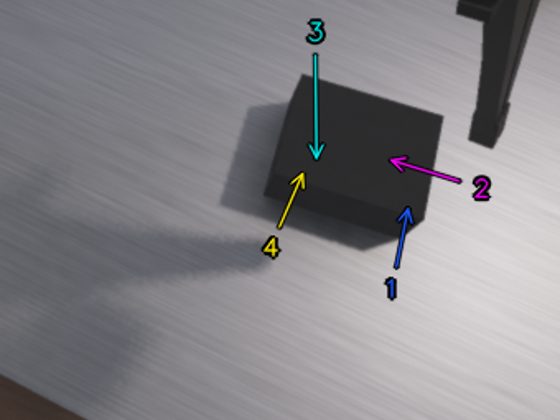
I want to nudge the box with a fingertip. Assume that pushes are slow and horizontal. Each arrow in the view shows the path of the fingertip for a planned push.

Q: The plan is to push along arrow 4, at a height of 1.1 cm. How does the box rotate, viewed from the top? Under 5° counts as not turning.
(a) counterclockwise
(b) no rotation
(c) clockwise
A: c
